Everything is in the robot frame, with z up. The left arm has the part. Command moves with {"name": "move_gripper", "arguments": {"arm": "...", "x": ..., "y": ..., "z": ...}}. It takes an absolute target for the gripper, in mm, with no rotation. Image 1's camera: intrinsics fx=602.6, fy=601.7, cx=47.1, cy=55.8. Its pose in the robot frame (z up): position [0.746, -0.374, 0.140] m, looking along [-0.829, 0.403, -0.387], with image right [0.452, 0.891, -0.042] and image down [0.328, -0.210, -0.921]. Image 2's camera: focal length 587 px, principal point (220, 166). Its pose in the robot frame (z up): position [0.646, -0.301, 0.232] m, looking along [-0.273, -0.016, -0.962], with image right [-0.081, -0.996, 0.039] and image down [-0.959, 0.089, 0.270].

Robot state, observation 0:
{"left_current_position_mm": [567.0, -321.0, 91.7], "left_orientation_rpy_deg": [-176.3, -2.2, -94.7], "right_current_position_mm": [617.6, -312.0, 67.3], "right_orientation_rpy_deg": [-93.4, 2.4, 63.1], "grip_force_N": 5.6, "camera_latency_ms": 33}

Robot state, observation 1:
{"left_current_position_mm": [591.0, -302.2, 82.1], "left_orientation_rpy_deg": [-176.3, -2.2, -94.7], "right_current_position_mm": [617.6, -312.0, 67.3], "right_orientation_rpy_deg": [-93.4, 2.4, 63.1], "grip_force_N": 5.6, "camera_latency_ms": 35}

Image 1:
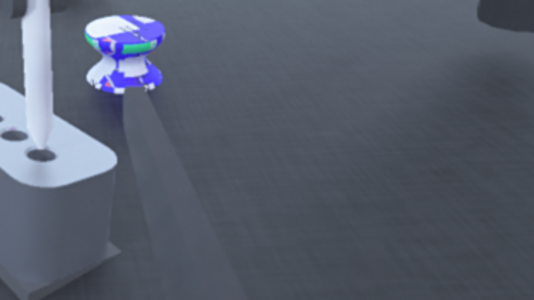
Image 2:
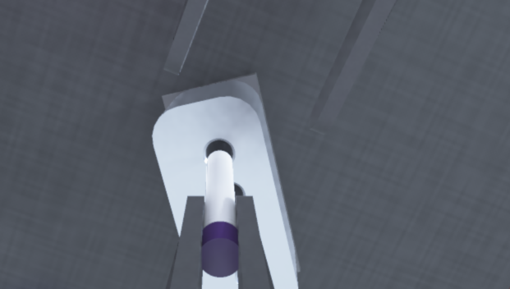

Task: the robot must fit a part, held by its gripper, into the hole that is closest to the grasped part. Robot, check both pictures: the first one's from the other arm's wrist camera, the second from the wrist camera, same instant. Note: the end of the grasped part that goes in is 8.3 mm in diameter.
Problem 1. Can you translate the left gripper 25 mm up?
{"name": "move_gripper", "arguments": {"arm": "left", "x": 591.0, "y": -302.2, "z": 107.1}}

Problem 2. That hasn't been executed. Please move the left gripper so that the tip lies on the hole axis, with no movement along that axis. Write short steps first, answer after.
Now at [591.0, -302.2, 82.1]
Move by [0.0, 0.3, 0.0]
x: 591.0 + 0.0 = 591.0
y: -302.2 + 0.3 = -301.9
z: 82.1 + 0.0 = 82.1
Answer: {"name": "move_gripper", "arguments": {"arm": "left", "x": 591.0, "y": -301.9, "z": 82.1}}

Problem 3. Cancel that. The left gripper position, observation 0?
[567.0, -321.0, 91.7]
